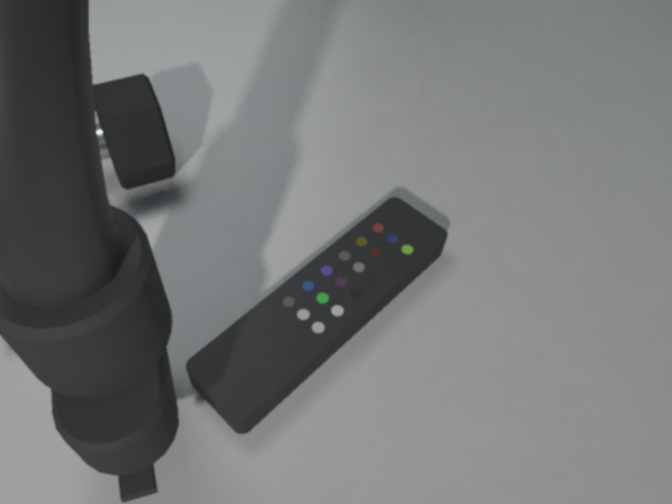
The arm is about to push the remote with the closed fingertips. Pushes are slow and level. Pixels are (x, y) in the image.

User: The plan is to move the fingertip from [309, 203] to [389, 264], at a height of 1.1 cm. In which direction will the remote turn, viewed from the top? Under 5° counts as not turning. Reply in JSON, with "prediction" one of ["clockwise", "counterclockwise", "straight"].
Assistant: {"prediction": "clockwise"}
